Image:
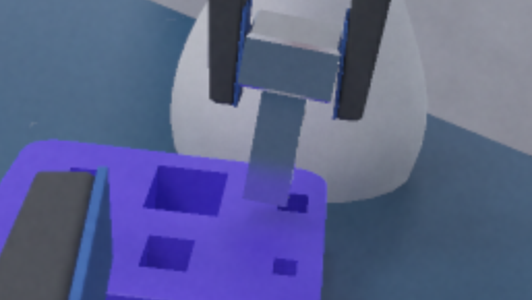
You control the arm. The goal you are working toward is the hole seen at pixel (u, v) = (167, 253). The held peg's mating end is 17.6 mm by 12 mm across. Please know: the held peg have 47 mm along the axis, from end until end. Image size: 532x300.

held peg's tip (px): [267, 190]
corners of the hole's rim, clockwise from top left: [148, 234], [195, 240], [186, 272], [137, 266]
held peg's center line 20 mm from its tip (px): [280, 123]
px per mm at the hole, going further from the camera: 1.8
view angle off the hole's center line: 63°
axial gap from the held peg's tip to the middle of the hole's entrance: 0.0088 m
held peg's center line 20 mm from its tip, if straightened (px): [275, 122]
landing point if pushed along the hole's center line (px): [264, 219]
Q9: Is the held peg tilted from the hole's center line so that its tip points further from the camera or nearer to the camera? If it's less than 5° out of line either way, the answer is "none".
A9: none
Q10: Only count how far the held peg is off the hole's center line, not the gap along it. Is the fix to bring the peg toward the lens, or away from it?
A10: Toward the lens, 25.4 mm.
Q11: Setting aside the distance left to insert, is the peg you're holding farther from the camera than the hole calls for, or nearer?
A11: Farther
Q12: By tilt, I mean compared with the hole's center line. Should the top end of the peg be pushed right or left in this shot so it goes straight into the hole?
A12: Left.
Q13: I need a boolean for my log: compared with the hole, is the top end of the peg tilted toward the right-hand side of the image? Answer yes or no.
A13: yes
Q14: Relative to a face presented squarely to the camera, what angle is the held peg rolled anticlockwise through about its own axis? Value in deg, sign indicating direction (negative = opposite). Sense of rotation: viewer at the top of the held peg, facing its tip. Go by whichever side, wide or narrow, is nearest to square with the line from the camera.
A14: -2
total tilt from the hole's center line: 4°
